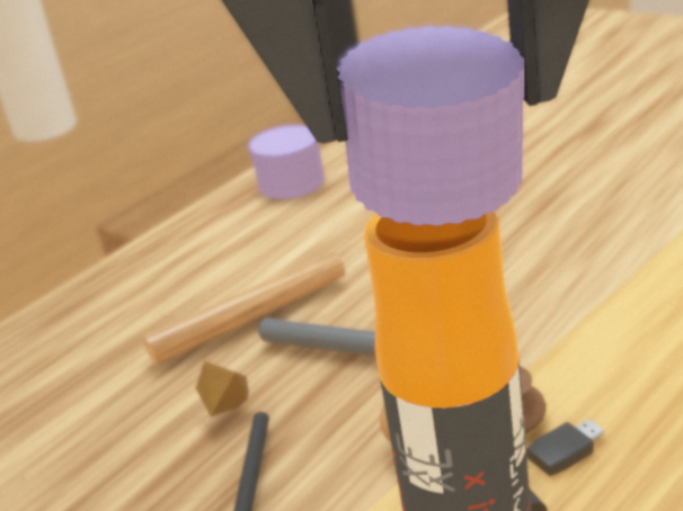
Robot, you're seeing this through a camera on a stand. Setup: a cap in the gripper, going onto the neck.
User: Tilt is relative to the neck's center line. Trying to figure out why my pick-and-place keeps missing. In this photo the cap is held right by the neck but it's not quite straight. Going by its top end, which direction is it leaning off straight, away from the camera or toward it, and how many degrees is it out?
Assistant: Toward the camera, 5°
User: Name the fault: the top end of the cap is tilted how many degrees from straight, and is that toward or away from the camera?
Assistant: 5 degrees toward the camera
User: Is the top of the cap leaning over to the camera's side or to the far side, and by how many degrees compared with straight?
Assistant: To the camera's side, 5 degrees.
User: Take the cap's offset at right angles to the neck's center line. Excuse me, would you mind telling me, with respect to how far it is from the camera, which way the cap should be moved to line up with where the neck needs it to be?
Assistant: Farther from the camera
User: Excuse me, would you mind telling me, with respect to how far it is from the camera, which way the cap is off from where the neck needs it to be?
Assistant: Too near the camera
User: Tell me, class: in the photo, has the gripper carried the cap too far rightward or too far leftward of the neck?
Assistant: It has carried it too far rightward.
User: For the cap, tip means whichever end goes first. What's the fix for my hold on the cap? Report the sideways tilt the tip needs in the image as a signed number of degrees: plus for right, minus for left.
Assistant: 3°
